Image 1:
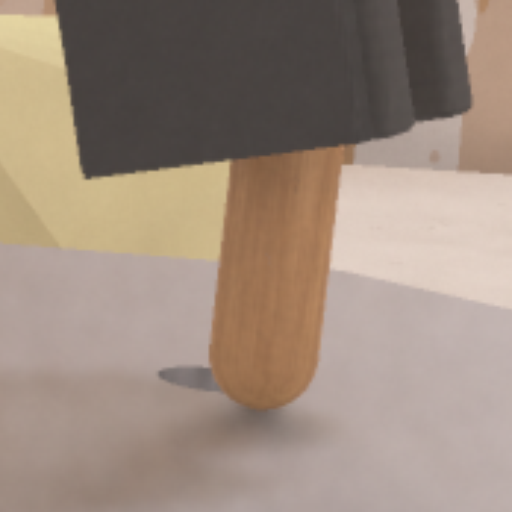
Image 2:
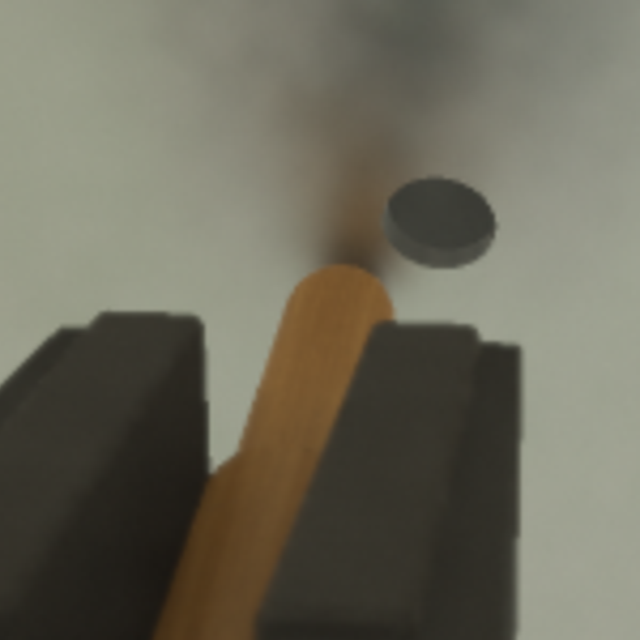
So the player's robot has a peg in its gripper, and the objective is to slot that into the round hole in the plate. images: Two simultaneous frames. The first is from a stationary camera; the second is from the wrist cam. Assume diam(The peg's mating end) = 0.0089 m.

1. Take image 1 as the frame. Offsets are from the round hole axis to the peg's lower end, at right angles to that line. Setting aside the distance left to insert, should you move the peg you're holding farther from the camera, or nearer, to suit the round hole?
Farther

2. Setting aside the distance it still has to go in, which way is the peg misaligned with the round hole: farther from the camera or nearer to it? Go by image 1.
Nearer

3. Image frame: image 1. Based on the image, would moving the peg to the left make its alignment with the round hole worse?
No

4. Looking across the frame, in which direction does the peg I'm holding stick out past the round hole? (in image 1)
To the right.

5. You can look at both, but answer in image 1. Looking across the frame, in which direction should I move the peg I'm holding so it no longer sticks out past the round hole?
To the left.
